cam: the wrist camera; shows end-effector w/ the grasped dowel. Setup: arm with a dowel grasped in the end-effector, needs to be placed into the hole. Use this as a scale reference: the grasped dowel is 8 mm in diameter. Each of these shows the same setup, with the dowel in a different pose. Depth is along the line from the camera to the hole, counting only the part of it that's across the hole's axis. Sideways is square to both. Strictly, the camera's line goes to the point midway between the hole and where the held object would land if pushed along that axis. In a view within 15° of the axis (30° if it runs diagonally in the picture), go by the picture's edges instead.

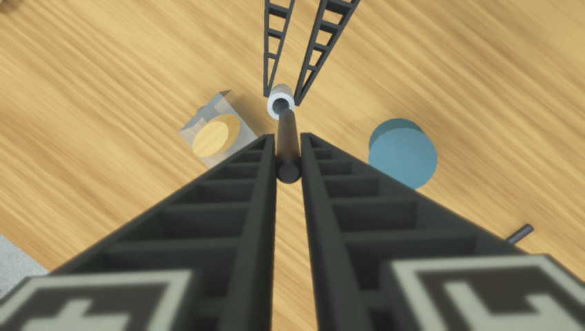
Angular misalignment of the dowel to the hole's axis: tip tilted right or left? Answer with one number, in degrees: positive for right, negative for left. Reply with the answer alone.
0.0
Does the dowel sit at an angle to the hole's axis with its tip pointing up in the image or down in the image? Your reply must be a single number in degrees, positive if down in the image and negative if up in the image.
-0.2
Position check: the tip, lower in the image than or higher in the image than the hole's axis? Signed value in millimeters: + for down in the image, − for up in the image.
4.0
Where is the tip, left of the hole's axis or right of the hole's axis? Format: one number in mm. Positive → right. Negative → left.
2.9
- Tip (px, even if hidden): (286, 115)
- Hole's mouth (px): (281, 106)
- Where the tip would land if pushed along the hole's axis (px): (286, 114)
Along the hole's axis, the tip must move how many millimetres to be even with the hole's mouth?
Can't tell exactly when looking along the axis: roughly 0 to 9 mm. A side view would help.

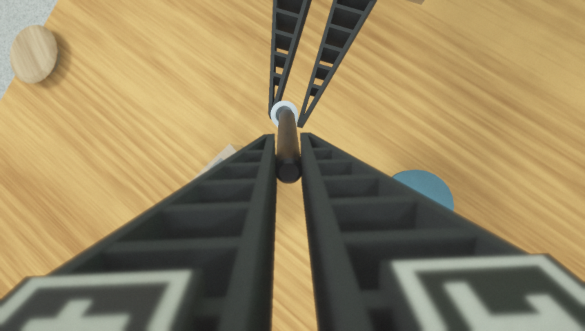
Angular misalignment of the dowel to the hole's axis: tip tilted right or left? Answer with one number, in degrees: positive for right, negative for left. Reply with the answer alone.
-2.6
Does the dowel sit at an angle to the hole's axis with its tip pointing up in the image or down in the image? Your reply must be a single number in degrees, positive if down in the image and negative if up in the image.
-17.5
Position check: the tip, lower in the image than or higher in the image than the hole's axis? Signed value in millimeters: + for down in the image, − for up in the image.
1.7
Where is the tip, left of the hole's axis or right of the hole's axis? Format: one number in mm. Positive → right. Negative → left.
1.4
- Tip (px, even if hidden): (286, 116)
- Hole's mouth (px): (284, 114)
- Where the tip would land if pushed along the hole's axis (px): (287, 117)
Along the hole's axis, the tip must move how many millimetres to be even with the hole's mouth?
Can't tell exactly when looking along the axis: roughly 0 to 10 mm. A side view would help.

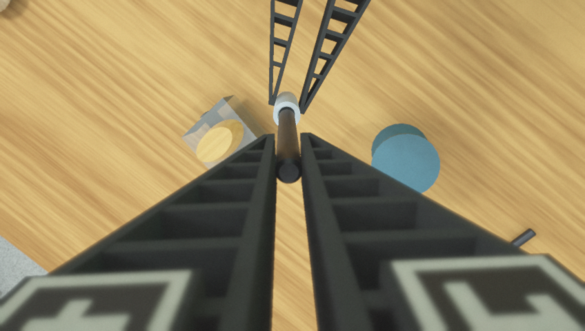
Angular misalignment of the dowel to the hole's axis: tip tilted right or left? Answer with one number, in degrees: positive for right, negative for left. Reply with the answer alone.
0.0
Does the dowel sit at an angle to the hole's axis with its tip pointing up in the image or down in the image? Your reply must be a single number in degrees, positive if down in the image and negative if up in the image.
0.0
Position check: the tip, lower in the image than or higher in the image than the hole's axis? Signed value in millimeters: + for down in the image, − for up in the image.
0.0
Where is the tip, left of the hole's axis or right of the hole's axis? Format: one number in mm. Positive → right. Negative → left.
0.0
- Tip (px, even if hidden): (286, 116)
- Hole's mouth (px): (286, 115)
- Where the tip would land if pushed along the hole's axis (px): (286, 115)
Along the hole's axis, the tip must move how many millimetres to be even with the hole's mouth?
Can't tell exactly when looking along the axis: roughly 0 to 9 mm. A side view would help.

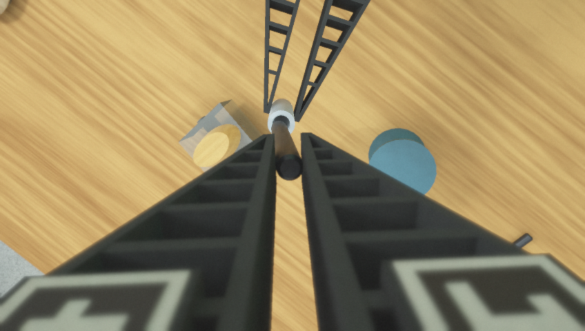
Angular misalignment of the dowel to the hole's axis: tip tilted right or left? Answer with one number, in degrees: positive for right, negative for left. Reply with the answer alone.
-3.2
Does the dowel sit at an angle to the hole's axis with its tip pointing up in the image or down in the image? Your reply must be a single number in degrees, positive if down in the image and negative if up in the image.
5.0
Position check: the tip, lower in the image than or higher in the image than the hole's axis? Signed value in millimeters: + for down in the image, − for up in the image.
1.5
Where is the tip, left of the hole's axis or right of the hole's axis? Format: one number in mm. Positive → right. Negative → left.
-1.1
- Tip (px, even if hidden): (279, 128)
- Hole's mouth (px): (281, 124)
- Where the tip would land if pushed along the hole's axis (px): (279, 126)
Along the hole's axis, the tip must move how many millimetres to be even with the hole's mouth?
Can't tell exactly when looking along the axis: roughly 0 to 9 mm. A side view would help.

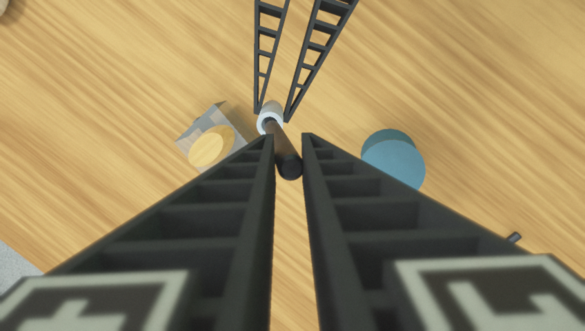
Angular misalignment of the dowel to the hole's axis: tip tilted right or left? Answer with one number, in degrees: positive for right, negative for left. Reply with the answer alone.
-6.0
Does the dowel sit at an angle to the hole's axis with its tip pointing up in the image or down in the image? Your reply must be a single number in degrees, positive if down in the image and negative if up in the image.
4.9
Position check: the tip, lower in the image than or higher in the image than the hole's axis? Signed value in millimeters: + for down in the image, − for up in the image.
-0.6
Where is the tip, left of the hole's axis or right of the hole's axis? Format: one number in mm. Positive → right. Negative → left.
1.6
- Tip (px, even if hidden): (272, 128)
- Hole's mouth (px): (269, 125)
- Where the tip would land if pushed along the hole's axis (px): (272, 123)
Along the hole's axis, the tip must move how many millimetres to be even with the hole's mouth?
Can't tell exactly when looking along the axis: roughly 0 to 15 mm. A side view would help.

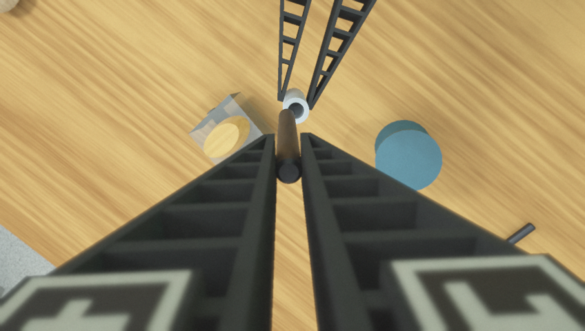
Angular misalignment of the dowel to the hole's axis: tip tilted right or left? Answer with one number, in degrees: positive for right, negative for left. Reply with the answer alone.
0.0
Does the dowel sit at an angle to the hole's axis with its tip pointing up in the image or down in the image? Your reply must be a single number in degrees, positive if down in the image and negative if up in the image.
0.0
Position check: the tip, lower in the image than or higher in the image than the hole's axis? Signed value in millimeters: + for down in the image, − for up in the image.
0.5
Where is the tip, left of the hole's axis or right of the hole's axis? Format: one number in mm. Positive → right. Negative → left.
-5.0
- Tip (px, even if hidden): (286, 116)
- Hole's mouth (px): (295, 110)
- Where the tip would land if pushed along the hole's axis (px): (286, 111)
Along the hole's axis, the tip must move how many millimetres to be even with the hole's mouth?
Can't tell exactly when looking along the axis: roughly 0 to 17 mm. A side view would help.

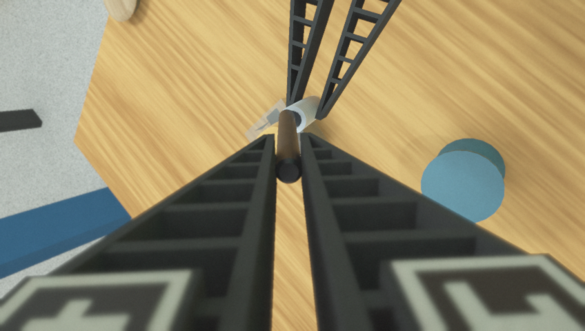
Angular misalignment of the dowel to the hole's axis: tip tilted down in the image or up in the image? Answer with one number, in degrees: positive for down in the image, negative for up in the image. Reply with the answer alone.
-10.6
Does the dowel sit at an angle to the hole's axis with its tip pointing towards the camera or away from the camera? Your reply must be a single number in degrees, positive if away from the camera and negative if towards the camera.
16.5
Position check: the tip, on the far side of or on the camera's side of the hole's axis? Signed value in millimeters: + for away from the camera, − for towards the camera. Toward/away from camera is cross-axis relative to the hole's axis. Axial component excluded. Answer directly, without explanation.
1.4
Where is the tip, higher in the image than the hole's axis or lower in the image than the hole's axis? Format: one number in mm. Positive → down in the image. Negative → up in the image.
-2.9
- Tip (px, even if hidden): (286, 116)
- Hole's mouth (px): (292, 119)
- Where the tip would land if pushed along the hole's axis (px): (287, 116)
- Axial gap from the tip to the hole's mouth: 1.1 mm

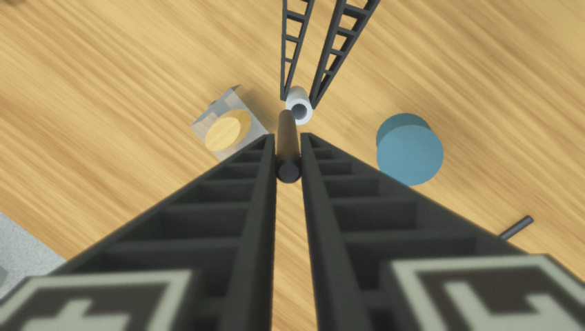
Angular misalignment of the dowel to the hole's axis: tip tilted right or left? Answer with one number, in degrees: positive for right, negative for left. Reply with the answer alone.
0.1
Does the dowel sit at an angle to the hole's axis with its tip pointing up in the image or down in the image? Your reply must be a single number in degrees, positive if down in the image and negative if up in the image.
3.2
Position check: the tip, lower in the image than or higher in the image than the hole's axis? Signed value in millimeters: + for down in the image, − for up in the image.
-0.1
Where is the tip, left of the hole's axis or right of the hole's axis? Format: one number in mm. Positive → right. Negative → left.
-6.7
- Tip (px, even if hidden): (286, 116)
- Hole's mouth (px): (299, 112)
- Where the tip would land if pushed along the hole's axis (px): (286, 111)
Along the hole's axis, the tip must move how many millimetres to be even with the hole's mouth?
Can't tell exactly when looking along the axis: roughly 0 to 16 mm. A side view would help.
